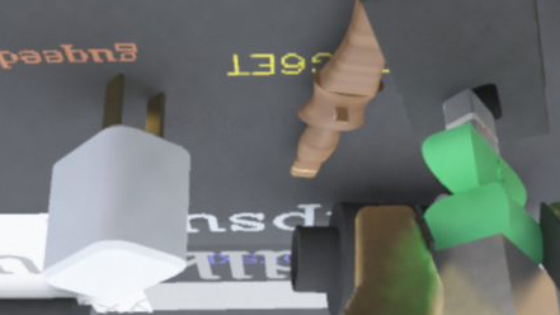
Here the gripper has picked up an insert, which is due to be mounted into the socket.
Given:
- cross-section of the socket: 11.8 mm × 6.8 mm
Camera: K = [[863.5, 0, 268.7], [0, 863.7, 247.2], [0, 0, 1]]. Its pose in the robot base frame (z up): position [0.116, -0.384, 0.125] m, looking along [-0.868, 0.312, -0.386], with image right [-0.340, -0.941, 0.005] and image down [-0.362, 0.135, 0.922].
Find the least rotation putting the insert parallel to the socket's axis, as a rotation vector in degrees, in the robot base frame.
[-3, 0, 0]

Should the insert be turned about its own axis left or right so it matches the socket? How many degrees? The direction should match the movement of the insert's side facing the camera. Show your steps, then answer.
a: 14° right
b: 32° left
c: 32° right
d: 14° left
Across its tip, its midline runs from (451, 112) to (481, 101)
Matched to the socket, that would run from (450, 110) to (482, 103)
So it's rolled about 14° left
Final answer: a

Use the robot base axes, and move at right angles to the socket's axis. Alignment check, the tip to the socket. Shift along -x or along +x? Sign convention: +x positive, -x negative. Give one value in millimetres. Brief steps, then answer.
Move right ≈ 2.0 mm, along [-0.08, -1.00, 0.00]
Move farther from the camera ≈ 0.7 mm, along [-1.00, 0.08, 0.00]
x: 2.0 × -0.08 + 0.7 × -1.0 = -0.9 mm
Final answer: -0.9

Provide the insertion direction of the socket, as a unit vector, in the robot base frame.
[0.00, 0.00, -1.00]

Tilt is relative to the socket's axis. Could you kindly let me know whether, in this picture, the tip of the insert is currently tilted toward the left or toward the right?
The tip is tilted toward the left.

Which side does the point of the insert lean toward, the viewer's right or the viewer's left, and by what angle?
The viewer's left, 3°

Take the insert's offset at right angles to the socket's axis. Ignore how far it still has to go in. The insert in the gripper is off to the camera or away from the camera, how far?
To the camera, 0.7 mm.

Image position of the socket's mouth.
(478, 104)

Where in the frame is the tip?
(466, 107)

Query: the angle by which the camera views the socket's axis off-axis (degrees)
59

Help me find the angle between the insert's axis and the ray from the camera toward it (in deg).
59

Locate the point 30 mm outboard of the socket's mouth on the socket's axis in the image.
(498, 275)

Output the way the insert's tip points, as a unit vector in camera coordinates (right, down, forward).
[-0.05, -0.92, 0.40]

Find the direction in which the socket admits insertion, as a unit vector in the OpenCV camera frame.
[0.00, -0.92, 0.39]

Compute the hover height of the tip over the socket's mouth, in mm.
0.5

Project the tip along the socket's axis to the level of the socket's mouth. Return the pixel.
(466, 104)
